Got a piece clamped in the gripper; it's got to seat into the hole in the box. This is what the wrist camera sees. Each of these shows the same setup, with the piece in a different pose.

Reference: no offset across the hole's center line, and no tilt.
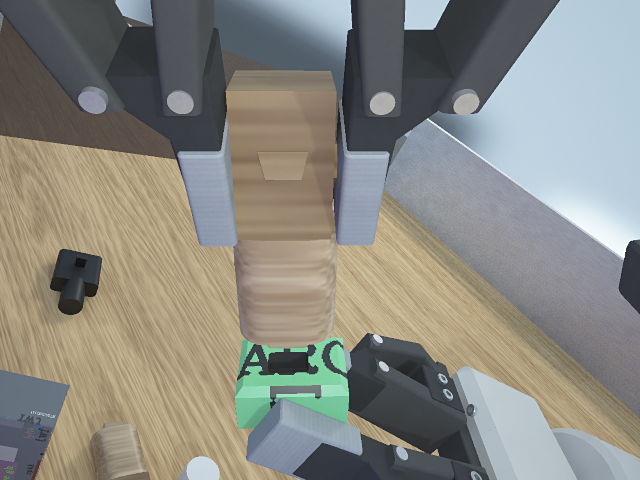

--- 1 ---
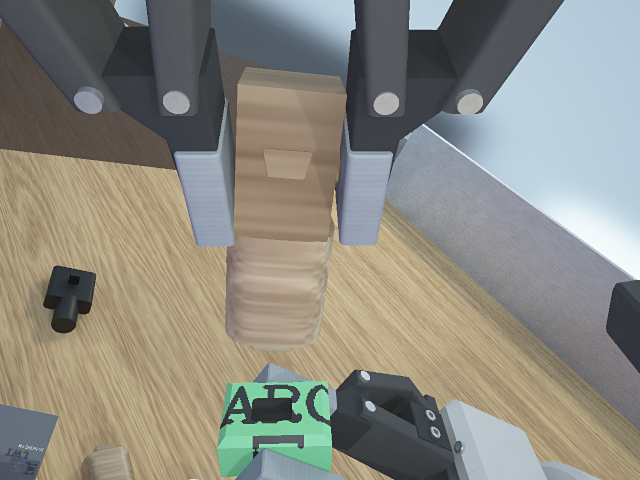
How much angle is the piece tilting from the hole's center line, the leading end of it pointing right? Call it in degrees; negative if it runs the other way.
-5
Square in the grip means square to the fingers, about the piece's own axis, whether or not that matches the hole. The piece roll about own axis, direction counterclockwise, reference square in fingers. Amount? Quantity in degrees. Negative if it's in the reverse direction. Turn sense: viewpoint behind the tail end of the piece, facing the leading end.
0
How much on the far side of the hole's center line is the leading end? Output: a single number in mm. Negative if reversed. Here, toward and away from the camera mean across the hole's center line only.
+6.4
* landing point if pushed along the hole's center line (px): (274, 392)

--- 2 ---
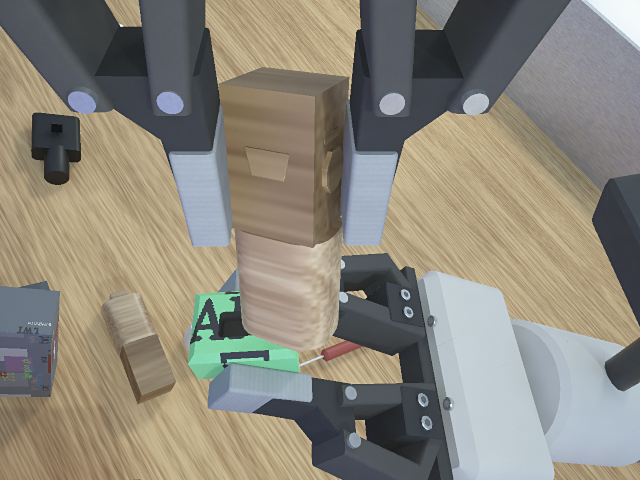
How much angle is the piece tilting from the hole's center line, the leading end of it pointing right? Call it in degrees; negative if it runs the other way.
-11
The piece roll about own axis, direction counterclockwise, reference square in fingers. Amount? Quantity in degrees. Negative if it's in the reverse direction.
-26
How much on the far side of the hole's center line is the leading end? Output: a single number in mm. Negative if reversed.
-12.8
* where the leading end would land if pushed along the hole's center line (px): (291, 344)

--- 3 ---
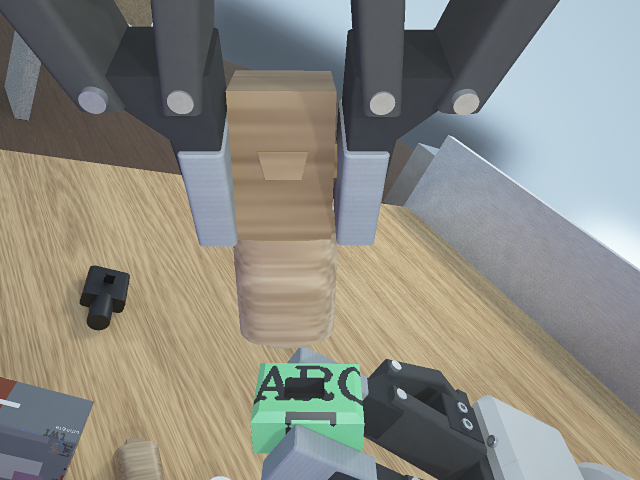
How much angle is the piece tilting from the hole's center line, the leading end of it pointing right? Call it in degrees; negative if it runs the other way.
-1
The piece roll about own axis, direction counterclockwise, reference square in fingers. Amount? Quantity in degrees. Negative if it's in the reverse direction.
0
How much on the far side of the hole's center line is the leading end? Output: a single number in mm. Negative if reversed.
+3.2
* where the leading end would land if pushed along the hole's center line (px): (289, 380)

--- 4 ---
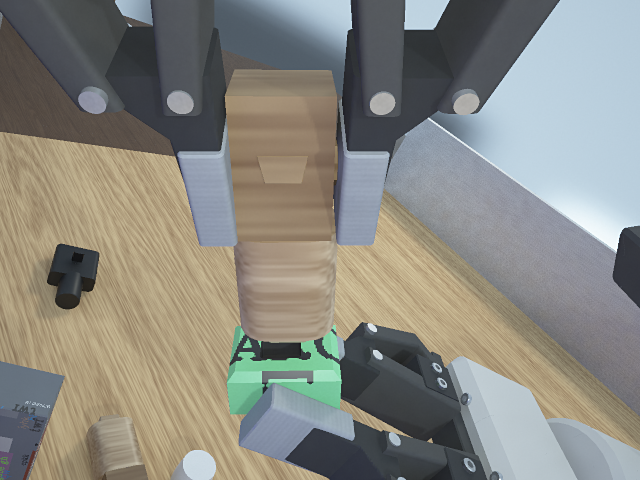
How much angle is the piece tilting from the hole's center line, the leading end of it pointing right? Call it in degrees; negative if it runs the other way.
0
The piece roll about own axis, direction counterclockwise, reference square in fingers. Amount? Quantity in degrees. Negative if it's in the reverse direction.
0
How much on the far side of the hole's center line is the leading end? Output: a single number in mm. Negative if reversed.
+0.2
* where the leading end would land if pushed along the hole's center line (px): (288, 347)

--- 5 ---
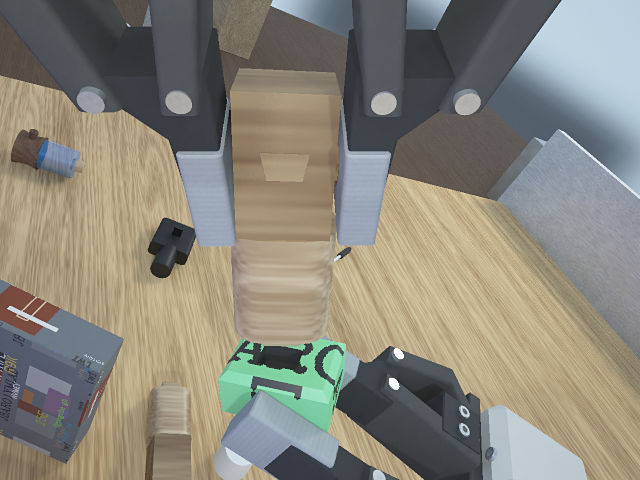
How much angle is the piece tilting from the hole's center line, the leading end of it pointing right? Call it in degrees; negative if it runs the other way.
-2
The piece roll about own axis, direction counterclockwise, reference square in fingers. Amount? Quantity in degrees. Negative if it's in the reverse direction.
0
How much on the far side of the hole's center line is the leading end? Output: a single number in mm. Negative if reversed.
+1.9
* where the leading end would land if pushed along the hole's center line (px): (282, 351)

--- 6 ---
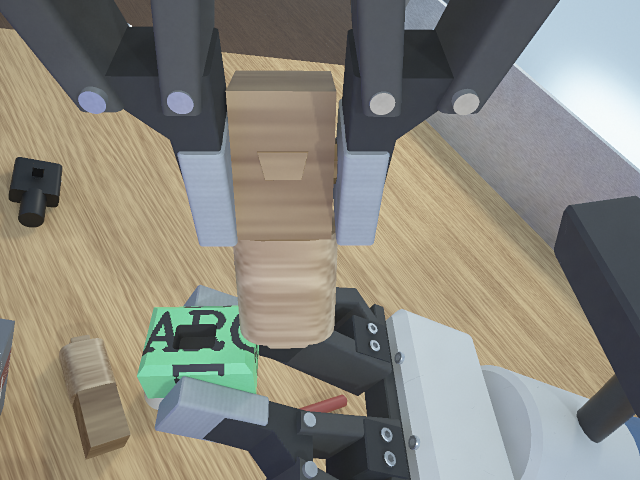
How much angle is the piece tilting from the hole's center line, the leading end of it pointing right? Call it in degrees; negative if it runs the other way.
-4
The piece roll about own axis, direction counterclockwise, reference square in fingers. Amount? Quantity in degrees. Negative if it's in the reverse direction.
0
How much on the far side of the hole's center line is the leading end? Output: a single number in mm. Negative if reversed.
-8.8
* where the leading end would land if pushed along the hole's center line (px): (287, 341)

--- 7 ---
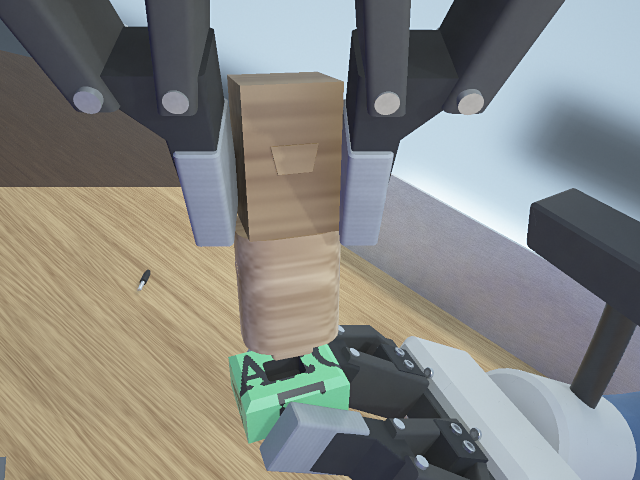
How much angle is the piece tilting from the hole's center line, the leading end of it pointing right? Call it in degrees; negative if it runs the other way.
0
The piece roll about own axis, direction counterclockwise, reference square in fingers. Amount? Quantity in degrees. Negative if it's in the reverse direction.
+15
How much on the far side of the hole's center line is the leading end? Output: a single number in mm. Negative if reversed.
-7.0
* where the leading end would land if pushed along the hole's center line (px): (290, 383)
